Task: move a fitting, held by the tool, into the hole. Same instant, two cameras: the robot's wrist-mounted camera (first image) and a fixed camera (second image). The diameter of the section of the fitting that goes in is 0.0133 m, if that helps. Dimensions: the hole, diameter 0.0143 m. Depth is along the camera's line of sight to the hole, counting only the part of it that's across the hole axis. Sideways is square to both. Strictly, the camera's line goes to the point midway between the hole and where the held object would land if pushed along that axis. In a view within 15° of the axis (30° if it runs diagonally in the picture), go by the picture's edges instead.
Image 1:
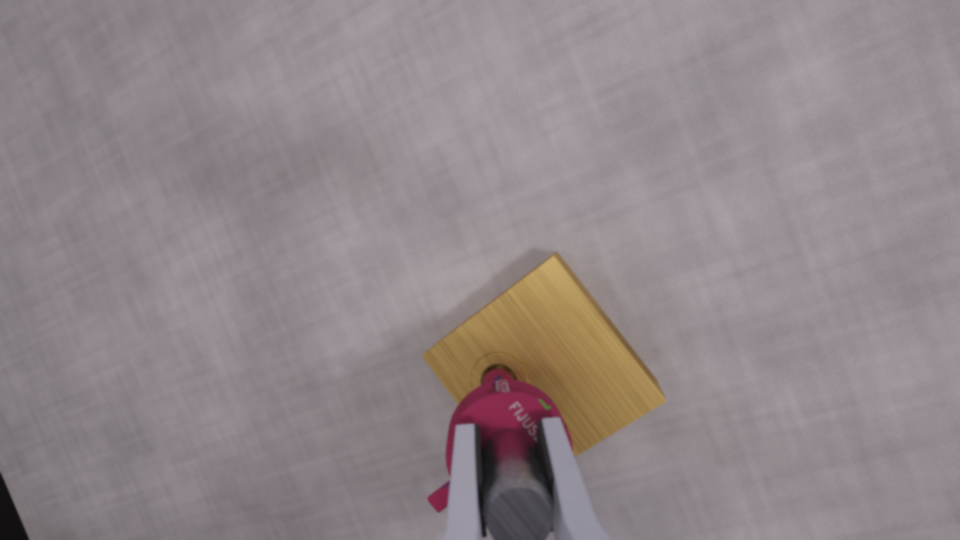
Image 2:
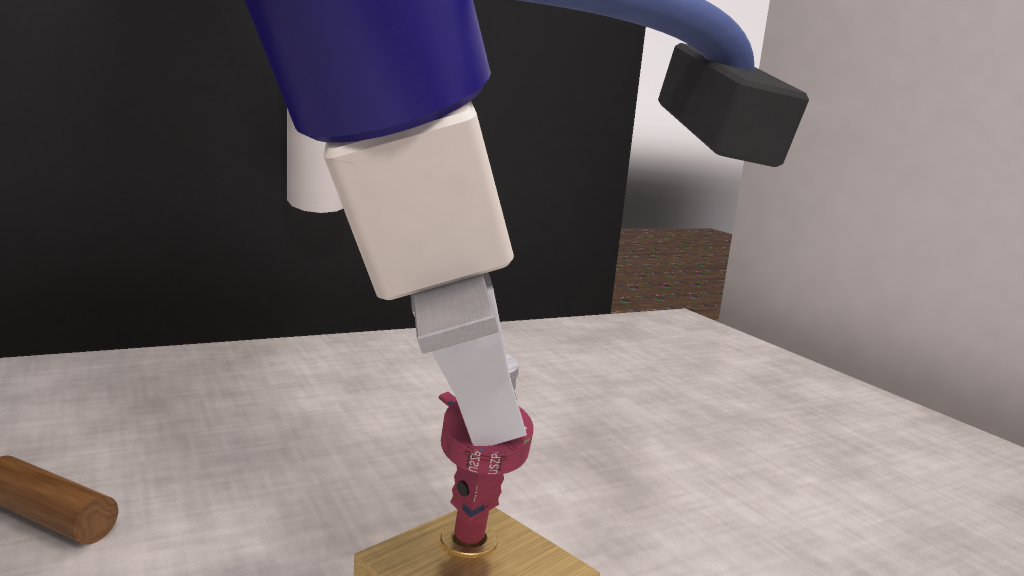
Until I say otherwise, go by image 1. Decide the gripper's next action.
Tilt the fitting's rear end 11.1° left and 8.3° away from the camera, pivoting on its tip. Then push it straight in.
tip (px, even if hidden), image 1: [498, 384]
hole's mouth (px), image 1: [498, 382]
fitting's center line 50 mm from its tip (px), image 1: [506, 438]
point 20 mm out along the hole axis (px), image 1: [489, 401]
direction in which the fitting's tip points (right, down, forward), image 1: [-0.01, -0.07, 1.00]
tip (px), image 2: [469, 532]
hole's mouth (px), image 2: [469, 536]
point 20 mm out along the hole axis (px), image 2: [472, 495]
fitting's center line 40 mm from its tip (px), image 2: [482, 461]
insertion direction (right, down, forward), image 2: [-0.09, 0.97, 0.24]
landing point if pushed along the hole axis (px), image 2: [469, 536]
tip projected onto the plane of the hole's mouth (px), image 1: [498, 382]
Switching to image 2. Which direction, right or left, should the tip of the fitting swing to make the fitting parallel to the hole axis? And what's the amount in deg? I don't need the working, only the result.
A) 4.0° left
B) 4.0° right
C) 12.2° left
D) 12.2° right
B
